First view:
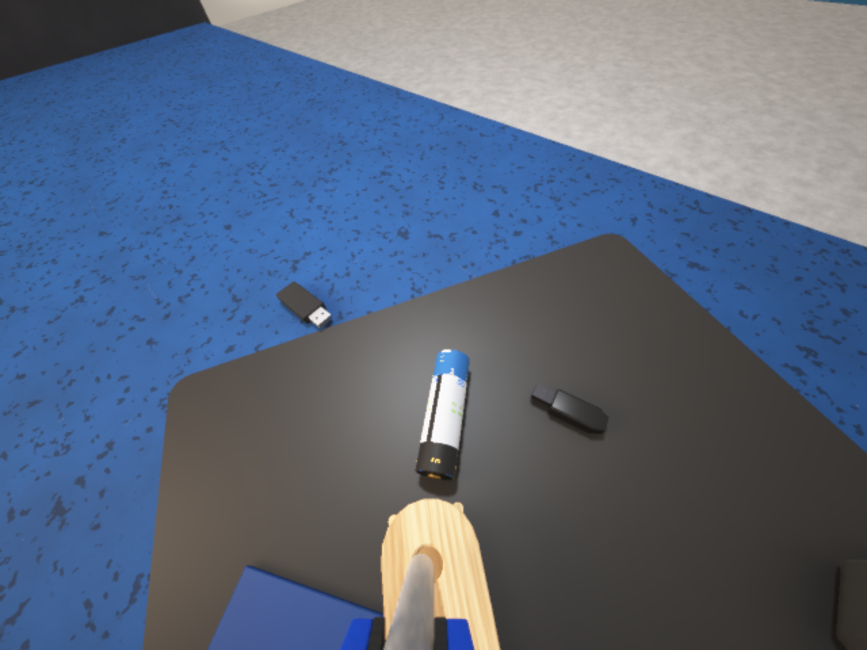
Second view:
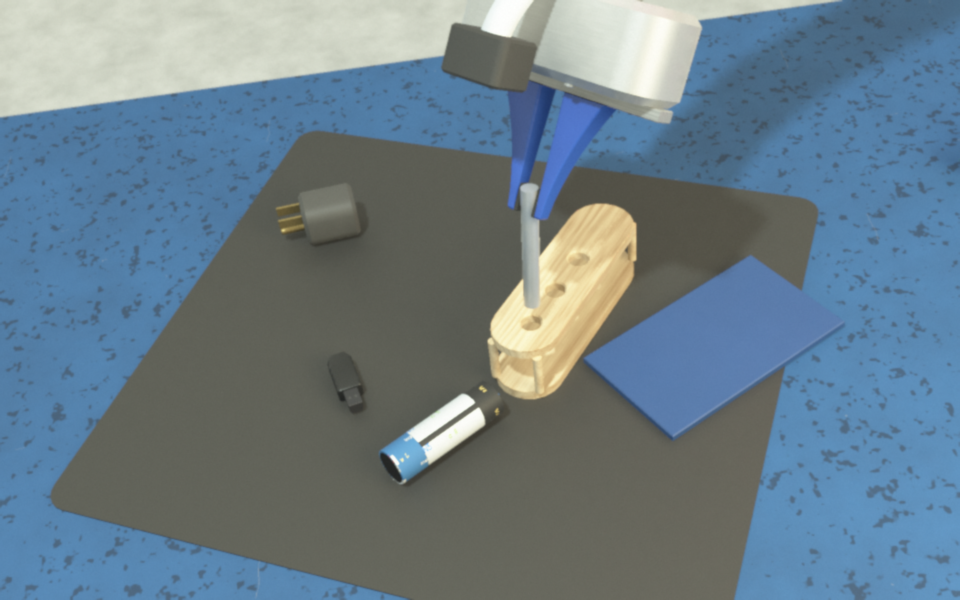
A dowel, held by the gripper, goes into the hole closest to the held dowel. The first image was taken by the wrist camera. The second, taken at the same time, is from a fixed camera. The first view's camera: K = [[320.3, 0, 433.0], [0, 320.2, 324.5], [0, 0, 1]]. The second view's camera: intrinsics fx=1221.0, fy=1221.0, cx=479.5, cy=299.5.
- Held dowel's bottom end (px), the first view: (420, 569)
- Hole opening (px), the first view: (427, 564)
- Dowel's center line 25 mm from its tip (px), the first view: (417, 592)
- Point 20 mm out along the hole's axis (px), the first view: (423, 568)
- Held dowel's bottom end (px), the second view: (531, 303)
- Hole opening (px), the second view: (530, 322)
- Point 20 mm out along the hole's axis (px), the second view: (528, 296)
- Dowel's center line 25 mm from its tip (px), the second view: (531, 265)
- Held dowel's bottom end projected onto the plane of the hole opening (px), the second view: (533, 322)
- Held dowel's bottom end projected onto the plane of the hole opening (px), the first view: (424, 566)
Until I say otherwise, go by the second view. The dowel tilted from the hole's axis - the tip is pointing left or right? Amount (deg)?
Left, 3°
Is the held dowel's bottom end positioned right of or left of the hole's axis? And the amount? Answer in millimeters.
Right, 1.4 mm
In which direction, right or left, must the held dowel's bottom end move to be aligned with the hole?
Left
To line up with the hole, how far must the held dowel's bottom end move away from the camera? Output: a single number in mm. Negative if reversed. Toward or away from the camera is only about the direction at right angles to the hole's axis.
0.3
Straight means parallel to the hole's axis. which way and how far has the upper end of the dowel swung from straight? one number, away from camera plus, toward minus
+9°
